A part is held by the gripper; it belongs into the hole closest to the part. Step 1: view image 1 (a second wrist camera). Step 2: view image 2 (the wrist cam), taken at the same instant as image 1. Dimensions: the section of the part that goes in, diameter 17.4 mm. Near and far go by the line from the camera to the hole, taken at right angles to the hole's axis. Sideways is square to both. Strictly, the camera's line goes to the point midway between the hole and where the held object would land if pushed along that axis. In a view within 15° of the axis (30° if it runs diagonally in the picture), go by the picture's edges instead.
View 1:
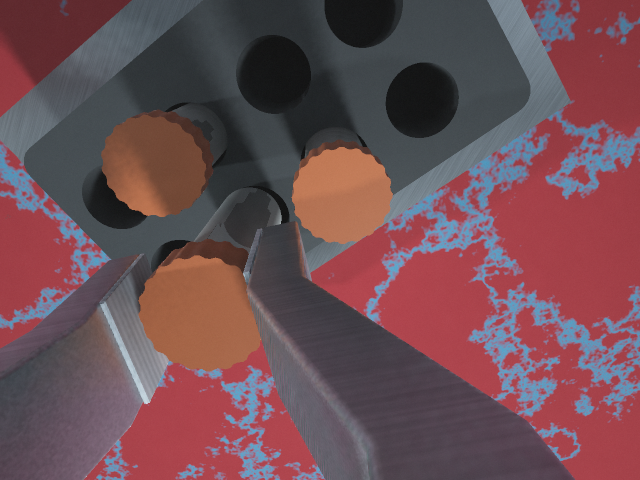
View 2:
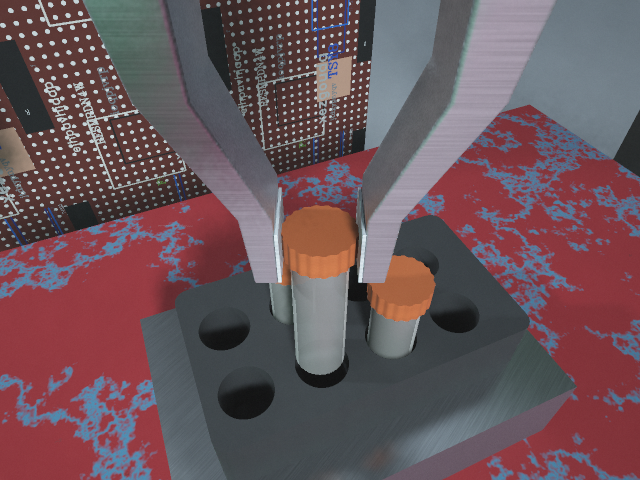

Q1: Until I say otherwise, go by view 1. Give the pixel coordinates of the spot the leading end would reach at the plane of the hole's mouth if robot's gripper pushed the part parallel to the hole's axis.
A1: (252, 213)
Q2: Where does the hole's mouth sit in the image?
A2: (256, 218)
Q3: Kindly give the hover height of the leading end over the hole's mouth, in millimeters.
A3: 3
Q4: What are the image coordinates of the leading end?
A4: (251, 216)
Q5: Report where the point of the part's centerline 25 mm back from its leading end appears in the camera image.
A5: (237, 246)
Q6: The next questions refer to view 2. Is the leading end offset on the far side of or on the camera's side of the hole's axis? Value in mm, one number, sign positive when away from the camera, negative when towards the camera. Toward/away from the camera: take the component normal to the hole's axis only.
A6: +2
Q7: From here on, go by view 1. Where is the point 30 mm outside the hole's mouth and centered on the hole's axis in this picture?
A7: (242, 261)
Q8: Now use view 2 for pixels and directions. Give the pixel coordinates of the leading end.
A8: (319, 354)
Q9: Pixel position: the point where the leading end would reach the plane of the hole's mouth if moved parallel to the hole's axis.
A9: (319, 358)
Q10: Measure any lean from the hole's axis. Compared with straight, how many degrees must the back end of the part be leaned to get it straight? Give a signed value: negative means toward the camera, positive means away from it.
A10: -3°
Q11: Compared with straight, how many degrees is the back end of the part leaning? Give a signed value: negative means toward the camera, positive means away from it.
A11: +3°
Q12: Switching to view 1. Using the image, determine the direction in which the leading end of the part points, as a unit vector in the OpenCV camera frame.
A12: [0.00, -0.33, 0.95]
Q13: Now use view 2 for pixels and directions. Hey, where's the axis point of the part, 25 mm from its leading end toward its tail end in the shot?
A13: (319, 310)
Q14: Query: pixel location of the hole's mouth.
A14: (321, 362)
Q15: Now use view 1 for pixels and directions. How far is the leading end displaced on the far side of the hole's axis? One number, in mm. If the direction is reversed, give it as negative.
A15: -1
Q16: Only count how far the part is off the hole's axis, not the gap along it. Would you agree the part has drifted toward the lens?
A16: Yes
